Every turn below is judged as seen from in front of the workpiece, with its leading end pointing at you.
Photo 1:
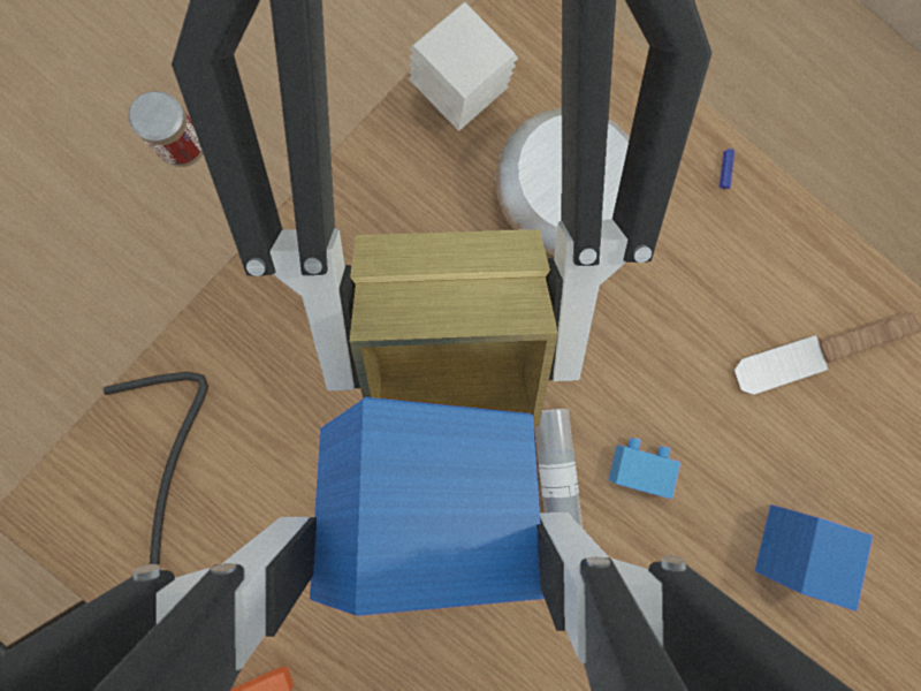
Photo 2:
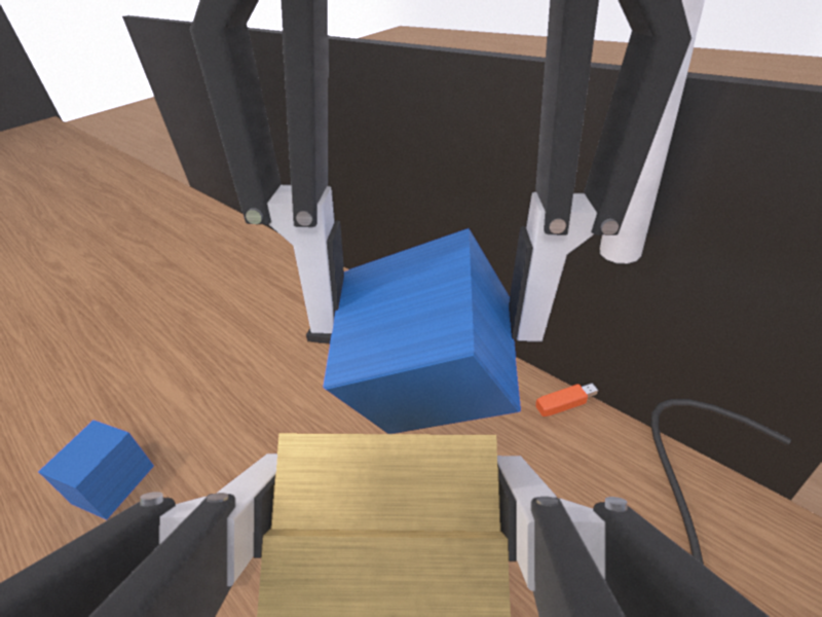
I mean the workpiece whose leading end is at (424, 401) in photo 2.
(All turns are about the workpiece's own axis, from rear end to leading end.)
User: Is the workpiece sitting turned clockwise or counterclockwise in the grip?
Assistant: counterclockwise
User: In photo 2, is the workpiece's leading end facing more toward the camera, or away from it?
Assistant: toward
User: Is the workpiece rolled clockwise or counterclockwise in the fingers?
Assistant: counterclockwise
